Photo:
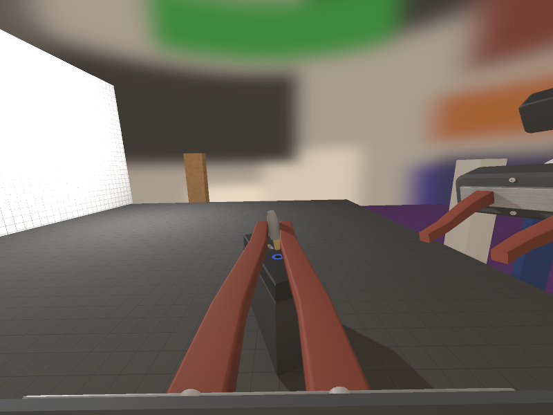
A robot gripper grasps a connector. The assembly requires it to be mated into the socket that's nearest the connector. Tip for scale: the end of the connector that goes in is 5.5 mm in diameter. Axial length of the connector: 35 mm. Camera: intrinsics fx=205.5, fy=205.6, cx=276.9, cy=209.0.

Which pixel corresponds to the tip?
(278, 249)
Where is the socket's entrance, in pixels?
(278, 256)
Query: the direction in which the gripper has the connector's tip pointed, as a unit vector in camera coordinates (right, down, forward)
[0.17, 0.93, 0.32]
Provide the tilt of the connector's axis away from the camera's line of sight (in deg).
61
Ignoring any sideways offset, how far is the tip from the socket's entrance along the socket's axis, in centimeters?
0.82 cm
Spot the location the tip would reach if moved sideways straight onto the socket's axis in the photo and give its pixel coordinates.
(277, 247)
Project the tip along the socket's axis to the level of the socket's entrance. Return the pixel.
(278, 257)
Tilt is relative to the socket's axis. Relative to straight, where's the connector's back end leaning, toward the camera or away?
It's leaning toward the camera.
